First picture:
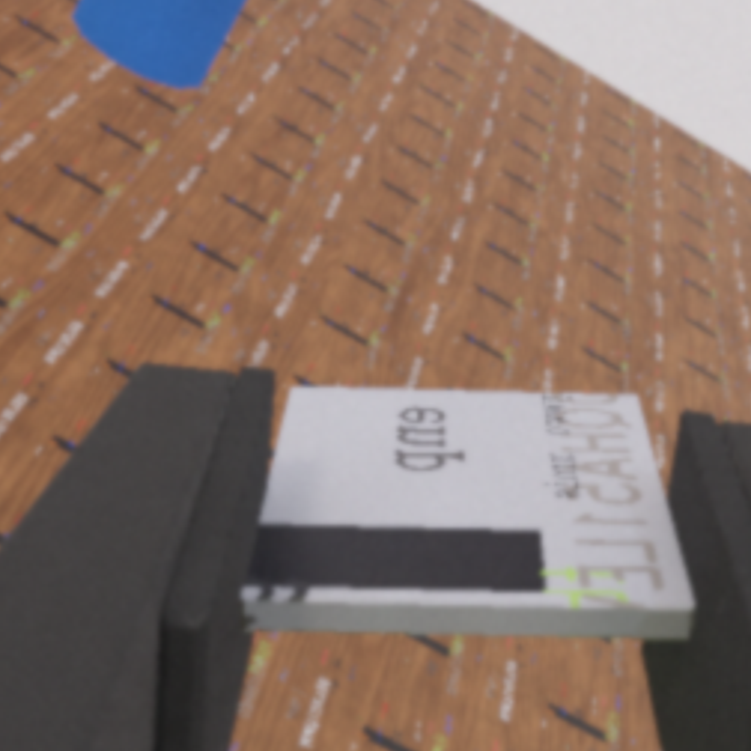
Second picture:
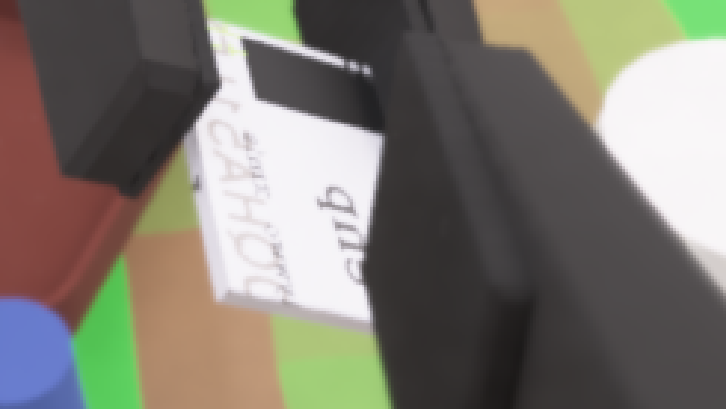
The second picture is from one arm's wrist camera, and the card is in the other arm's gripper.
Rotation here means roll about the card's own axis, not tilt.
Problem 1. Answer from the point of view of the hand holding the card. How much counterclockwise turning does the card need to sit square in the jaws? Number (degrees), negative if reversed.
-5
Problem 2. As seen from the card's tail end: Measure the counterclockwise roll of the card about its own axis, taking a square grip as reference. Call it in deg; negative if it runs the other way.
+5
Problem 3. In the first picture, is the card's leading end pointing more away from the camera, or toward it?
Away
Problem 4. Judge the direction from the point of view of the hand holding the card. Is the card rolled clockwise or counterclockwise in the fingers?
Counterclockwise
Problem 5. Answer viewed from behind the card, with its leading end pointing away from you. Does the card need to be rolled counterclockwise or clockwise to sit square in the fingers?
Clockwise
